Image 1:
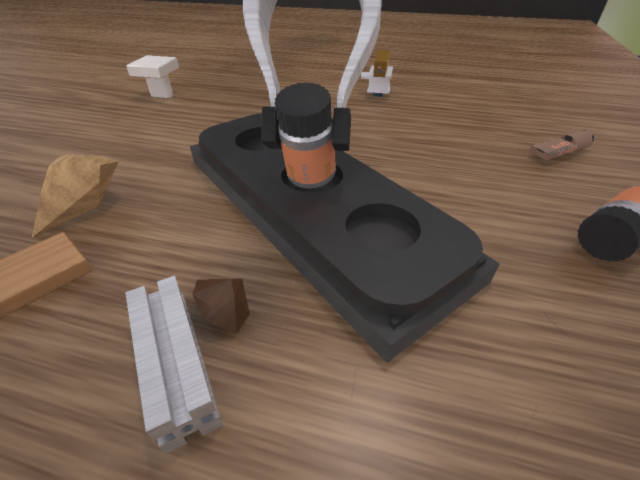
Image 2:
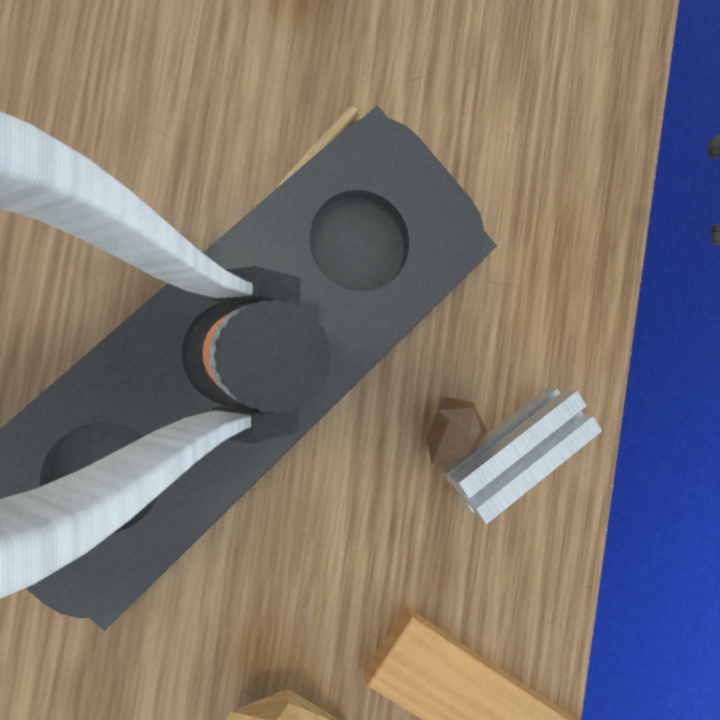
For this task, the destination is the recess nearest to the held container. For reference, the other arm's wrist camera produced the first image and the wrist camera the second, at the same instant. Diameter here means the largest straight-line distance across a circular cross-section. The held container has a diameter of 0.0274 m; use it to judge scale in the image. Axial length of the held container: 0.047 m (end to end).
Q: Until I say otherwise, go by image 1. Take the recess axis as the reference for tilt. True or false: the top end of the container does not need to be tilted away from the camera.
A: False
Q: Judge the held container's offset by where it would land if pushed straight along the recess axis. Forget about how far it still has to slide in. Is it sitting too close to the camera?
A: Yes
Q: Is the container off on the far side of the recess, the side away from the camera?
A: No
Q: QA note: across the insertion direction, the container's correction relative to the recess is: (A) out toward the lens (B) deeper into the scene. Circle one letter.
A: B
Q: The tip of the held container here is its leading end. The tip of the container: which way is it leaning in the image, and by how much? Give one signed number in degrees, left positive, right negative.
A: -4°
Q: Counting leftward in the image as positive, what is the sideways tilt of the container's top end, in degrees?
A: 4°
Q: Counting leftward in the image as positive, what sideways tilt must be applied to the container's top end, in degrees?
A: -4°
